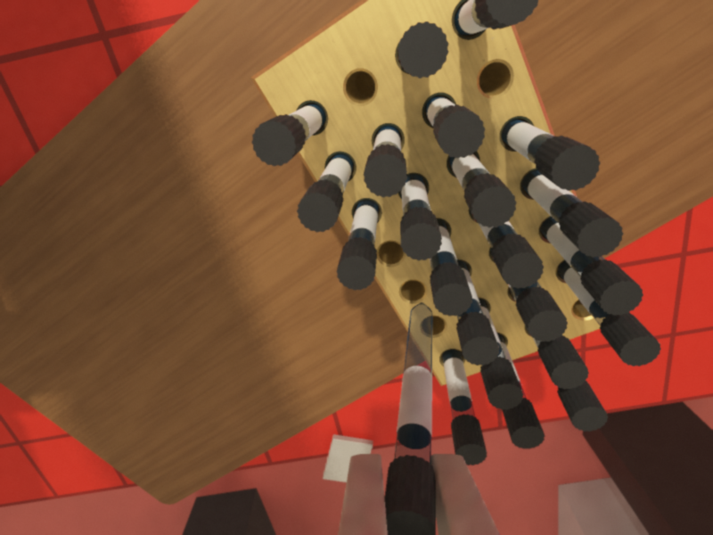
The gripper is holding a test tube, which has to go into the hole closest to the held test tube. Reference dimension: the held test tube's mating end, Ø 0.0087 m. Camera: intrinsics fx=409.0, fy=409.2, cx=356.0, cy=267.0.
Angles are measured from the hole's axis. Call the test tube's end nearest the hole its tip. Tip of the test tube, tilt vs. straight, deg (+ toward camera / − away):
-3°
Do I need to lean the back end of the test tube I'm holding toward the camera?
No.
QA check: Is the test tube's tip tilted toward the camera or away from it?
The tip is tilted 3° away from the camera.
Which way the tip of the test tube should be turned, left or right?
It should be turned to the left.
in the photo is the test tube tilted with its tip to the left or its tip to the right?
right
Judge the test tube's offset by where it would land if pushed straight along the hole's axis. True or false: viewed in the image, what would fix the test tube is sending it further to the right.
False
